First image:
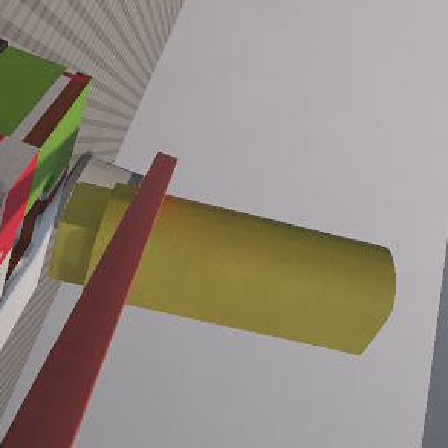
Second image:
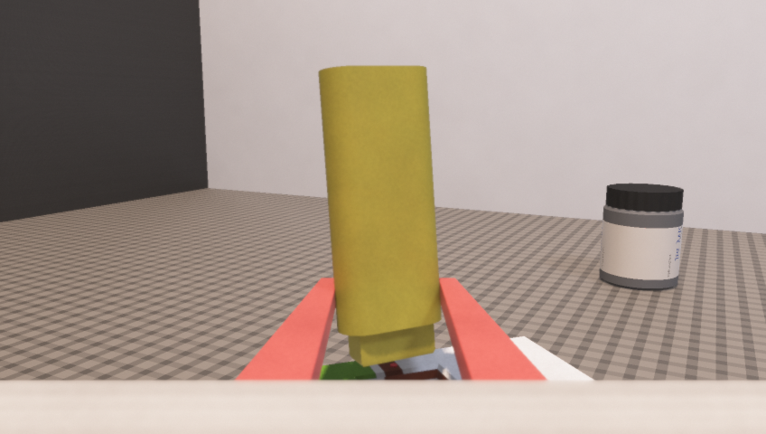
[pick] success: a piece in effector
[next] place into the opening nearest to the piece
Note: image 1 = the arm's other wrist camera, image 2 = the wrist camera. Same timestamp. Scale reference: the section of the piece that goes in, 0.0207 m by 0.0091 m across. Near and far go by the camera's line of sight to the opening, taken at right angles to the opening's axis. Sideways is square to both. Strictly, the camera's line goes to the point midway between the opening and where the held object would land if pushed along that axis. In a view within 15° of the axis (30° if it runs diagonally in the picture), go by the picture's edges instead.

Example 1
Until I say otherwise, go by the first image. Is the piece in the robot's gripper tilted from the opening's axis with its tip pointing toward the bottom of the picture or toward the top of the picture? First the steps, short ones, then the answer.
Tip at (61, 229)
50 mm back along its center line: (274, 278)
If it were straight, that would be at (270, 308)
The difference has a component of 30.8 px toward the top of the picture
At about 5.57 px/mm, that's 30.8 / 5.57 = 5.5 mm
Its back end leans asin(5.5 / 50) = 6° that way, so its tip points toward the bottom of the picture
Answer: Down
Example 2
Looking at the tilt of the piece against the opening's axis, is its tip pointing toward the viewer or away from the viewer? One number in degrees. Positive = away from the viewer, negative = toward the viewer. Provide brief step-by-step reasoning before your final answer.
If it were straight, the piece would be seen about 82° from end-on
It's seen about 84° from end-on
Its back end leans 84 - 82 = 2° away from the viewer, so its tip points toward the viewer
Answer: -2
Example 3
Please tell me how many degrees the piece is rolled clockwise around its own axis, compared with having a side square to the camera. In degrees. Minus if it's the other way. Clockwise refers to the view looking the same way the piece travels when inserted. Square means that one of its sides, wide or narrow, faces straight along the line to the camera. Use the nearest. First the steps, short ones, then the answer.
Across its tip, its midline runs from (52, 249) to (70, 210)
Square to the camera, that would run from (52, 252) to (70, 206)
So it's rolled about 29° clockwise
Answer: 29
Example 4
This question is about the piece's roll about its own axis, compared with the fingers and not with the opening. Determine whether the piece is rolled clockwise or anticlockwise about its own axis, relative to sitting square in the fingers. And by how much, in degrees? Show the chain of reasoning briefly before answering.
Across its tip, its midline runs from (52, 249) to (70, 210)
Square in the fingers, that would run from (54, 243) to (68, 216)
So it's rolled about 23° anticlockwise
Answer: Anticlockwise, 23 degrees
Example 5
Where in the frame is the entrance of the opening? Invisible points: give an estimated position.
(27, 237)
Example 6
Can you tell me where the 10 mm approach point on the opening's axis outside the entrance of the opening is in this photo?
(69, 253)
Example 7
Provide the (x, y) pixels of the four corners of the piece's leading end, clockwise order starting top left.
(76, 182), (64, 235), (47, 275), (58, 221)
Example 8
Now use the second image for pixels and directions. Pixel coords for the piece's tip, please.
(392, 355)
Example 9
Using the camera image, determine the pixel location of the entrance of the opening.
(406, 379)
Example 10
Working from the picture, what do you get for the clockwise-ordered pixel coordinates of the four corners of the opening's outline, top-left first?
(358, 377), (437, 365), (455, 382), (372, 396)
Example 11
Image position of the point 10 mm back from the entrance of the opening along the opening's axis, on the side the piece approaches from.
(406, 343)
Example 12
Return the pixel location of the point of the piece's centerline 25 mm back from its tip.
(386, 261)
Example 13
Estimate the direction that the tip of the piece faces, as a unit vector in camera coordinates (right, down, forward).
[0.07, 0.99, 0.08]
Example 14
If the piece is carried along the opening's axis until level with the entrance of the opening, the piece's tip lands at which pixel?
(392, 378)
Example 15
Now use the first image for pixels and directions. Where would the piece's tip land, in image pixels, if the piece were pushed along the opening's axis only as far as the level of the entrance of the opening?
(35, 218)
